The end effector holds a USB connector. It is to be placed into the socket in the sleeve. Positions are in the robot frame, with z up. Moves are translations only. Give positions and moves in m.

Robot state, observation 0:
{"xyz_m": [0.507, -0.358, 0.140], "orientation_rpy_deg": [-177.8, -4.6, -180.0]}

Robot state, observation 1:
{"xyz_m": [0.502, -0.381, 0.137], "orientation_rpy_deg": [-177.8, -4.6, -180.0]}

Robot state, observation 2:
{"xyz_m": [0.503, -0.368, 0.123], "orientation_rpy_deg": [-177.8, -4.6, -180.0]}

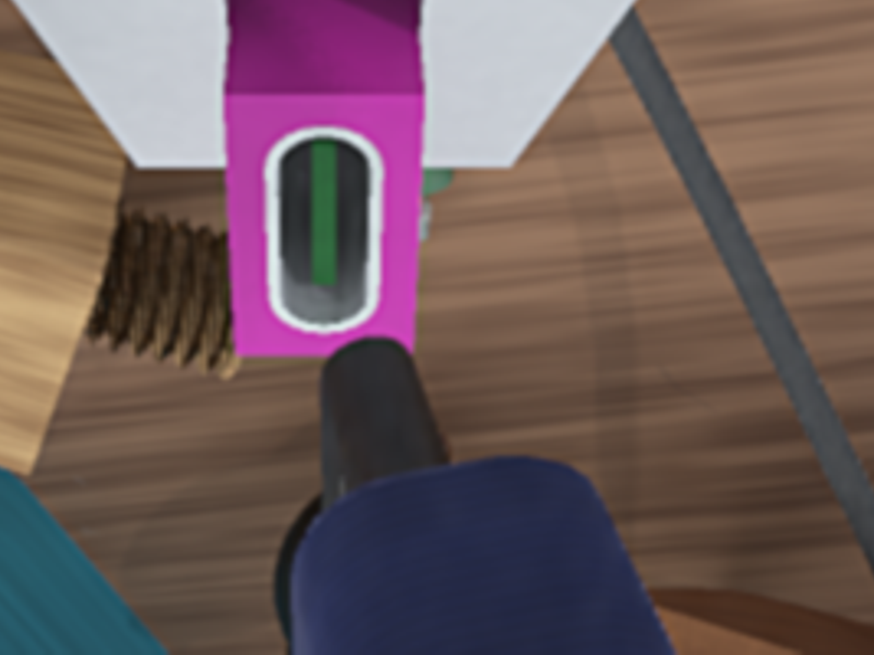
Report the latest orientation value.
[-177.8, -4.6, -180.0]
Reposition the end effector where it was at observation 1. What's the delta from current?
[-0.001, -0.013, 0.014]
